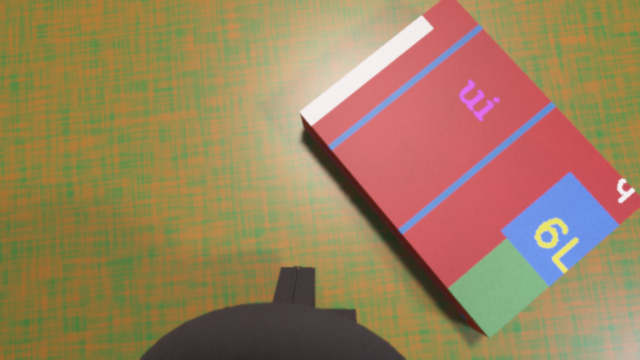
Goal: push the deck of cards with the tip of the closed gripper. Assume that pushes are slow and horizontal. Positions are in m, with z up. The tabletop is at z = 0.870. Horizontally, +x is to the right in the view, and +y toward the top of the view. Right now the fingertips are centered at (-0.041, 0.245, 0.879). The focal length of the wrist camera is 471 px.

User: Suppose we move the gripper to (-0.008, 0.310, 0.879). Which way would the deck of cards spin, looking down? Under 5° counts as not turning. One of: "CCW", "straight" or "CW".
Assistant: CW

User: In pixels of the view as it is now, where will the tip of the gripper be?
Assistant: (399, 94)

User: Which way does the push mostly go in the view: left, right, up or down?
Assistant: up

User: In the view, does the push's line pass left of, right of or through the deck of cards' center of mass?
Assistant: Left of it

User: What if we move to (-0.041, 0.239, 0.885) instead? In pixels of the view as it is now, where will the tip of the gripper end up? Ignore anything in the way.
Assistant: (297, 322)

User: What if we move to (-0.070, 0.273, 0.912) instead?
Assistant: (174, 198)
